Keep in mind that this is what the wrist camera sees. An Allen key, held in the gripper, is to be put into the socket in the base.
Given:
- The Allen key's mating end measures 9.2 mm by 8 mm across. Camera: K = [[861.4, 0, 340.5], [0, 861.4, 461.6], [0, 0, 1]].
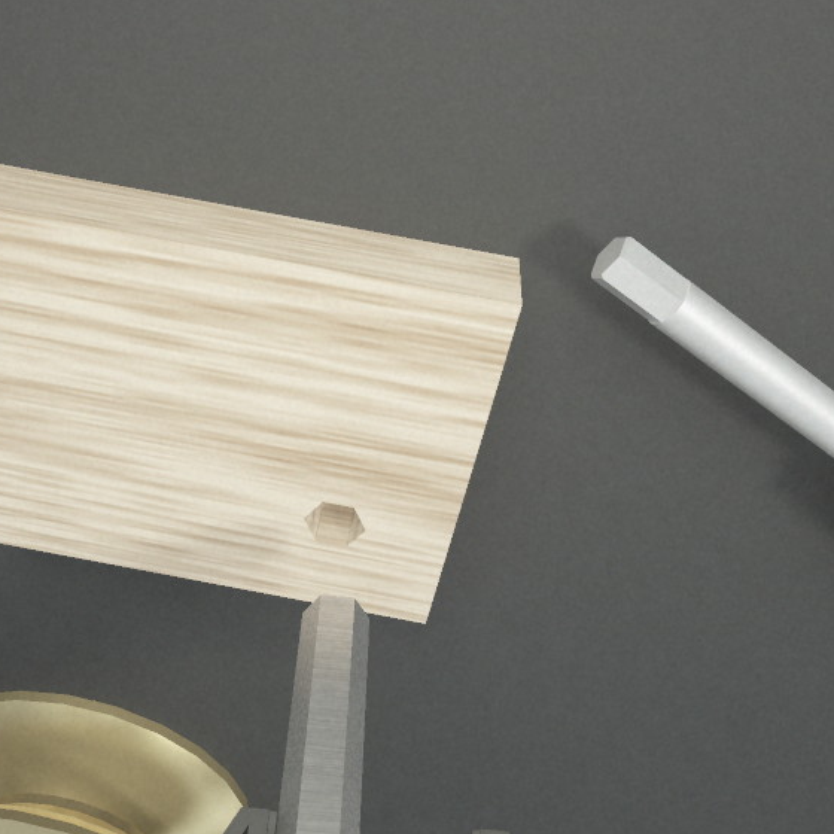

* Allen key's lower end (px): (336,612)
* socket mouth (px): (334,524)
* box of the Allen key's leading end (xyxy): [309, 595, 363, 629]
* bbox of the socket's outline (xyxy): [305, 502, 364, 545]
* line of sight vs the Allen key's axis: 51°
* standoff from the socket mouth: 18 mm
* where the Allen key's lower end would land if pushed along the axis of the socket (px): (351,524)

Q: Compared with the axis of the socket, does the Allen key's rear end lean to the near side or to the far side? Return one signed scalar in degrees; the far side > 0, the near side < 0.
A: 1

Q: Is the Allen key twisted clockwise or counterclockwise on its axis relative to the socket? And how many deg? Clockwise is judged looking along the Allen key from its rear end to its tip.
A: counterclockwise, 4°

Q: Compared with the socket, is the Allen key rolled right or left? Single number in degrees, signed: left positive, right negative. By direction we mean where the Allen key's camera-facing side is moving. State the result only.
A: 4

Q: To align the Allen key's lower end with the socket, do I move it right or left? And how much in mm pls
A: left, 3 mm

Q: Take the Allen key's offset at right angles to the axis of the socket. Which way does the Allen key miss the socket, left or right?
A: right

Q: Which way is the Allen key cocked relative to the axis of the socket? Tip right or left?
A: left

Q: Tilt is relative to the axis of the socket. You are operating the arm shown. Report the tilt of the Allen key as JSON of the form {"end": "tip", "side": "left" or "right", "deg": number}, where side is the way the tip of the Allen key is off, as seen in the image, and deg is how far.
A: {"end": "tip", "side": "left", "deg": 4}

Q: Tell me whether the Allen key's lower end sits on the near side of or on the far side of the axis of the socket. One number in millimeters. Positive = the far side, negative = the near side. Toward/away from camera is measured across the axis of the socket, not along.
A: -1

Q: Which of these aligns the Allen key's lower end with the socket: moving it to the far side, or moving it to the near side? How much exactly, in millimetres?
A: far side, 1 mm
